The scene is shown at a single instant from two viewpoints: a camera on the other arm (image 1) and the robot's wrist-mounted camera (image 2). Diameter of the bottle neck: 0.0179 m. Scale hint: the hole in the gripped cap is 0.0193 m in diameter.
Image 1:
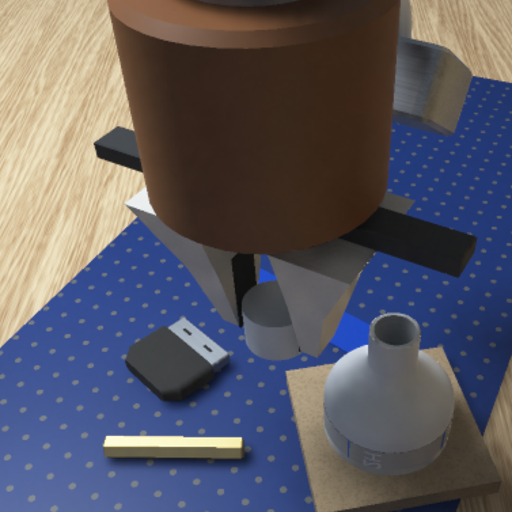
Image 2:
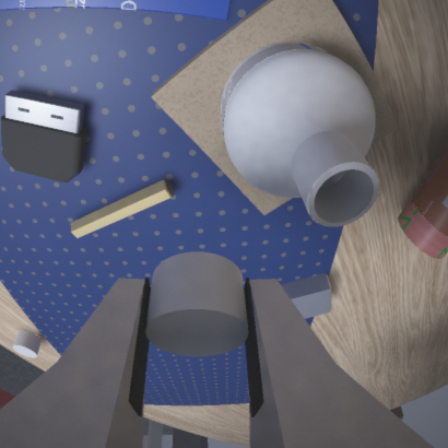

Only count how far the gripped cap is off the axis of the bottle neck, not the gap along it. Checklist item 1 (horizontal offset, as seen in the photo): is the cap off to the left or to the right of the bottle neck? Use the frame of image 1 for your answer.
Left
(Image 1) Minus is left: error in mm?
-40 mm
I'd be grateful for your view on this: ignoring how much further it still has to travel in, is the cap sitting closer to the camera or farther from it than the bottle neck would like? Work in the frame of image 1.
closer
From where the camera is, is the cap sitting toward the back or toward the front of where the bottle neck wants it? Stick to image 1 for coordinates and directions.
front
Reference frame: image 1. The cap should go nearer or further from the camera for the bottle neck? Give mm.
Further, 7 mm.
